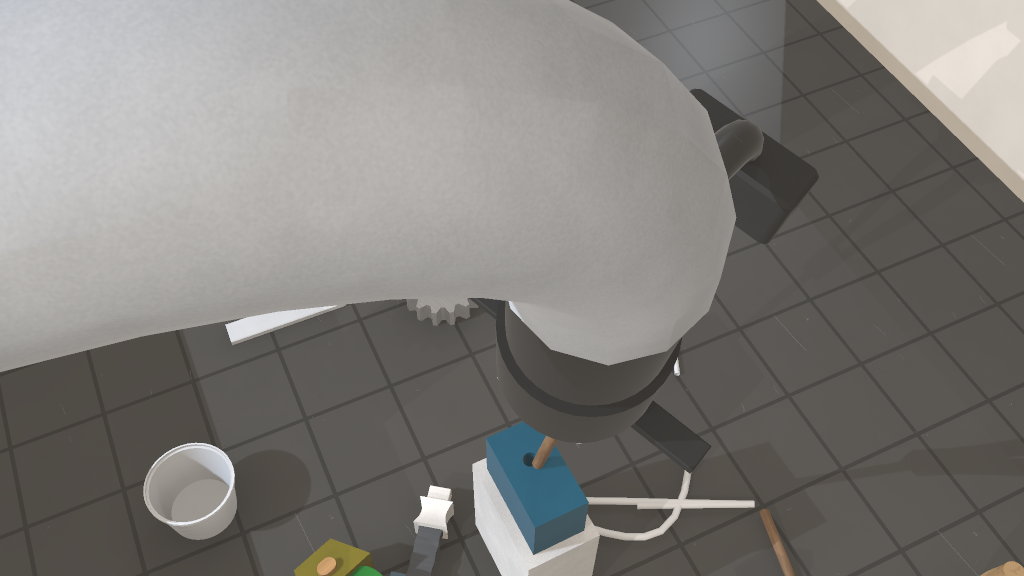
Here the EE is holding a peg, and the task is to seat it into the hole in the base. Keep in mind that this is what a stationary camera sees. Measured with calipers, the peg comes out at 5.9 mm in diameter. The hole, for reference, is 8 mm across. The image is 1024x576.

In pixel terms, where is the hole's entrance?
[530, 459]
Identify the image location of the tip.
[537, 464]
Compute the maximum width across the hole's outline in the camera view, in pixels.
16
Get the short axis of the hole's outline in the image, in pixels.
14
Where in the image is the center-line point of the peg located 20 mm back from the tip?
[545, 450]
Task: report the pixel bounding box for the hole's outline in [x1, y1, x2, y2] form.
[522, 452, 538, 466]
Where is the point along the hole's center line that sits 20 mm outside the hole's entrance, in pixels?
[531, 441]
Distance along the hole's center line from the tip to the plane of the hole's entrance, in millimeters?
1 mm
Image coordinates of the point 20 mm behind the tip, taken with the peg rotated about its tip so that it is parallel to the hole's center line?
[538, 445]
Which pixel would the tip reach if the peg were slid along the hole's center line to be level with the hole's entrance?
[537, 464]
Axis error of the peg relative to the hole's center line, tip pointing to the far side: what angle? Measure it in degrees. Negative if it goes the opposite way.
+6
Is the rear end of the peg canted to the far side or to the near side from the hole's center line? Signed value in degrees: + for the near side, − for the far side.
+6
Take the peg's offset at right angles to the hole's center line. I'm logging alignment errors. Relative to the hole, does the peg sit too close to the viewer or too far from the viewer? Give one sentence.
It sits too close to the viewer.
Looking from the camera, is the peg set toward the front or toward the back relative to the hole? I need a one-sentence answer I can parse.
It is set toward the front.
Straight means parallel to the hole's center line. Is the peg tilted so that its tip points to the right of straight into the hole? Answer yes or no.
no
